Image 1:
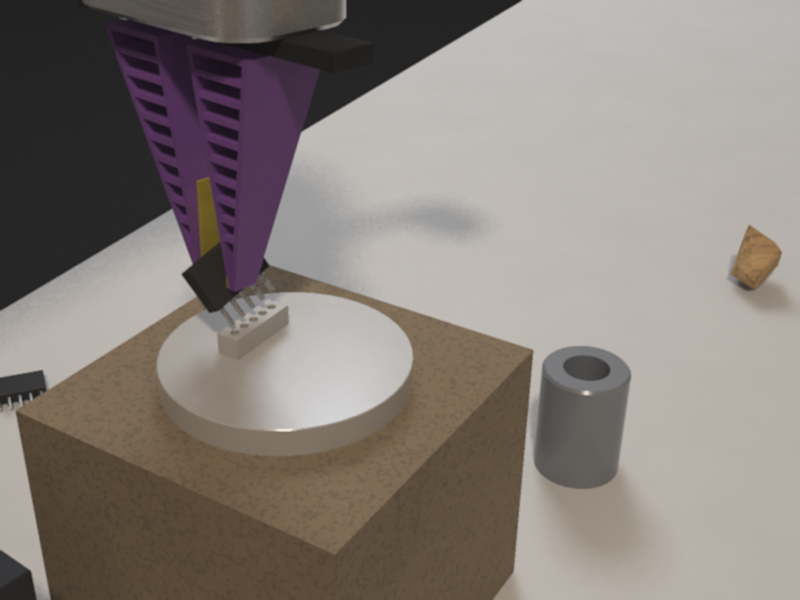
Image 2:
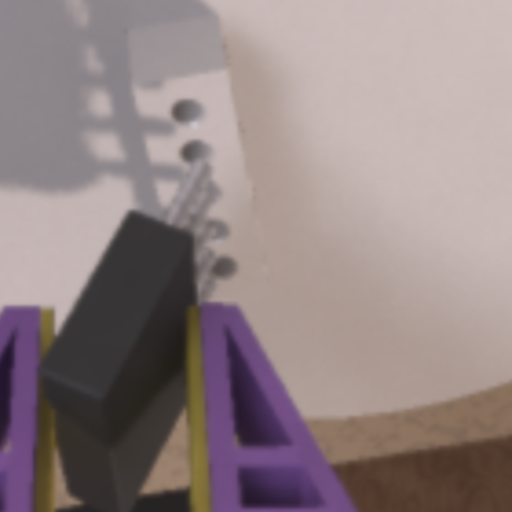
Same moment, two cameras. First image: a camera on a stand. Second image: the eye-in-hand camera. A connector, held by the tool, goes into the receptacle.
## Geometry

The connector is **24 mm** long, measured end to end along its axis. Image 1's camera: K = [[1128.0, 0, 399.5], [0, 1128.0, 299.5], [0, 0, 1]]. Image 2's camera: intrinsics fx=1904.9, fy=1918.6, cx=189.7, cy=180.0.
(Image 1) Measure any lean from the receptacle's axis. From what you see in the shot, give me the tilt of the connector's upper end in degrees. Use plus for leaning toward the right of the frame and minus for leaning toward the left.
-31°

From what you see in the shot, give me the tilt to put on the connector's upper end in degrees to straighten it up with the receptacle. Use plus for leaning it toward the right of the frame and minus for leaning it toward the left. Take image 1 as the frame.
31°

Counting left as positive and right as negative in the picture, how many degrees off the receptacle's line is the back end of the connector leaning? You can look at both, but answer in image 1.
31°

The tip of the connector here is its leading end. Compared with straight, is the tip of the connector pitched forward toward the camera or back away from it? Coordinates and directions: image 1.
The tip is pitched forward toward the camera.

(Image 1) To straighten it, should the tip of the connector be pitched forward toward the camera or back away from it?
The tip should be pitched back away from the camera.
